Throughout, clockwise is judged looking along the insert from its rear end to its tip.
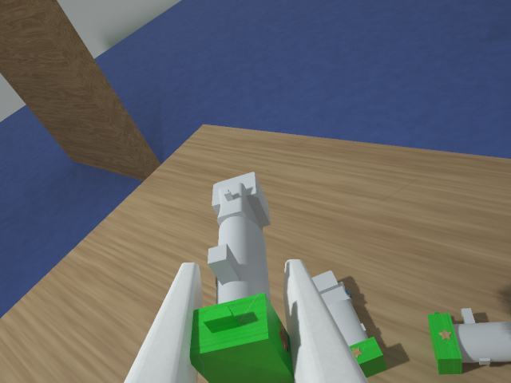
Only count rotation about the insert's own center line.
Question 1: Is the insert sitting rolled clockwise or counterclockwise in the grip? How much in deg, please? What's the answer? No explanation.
Counterclockwise, 19°
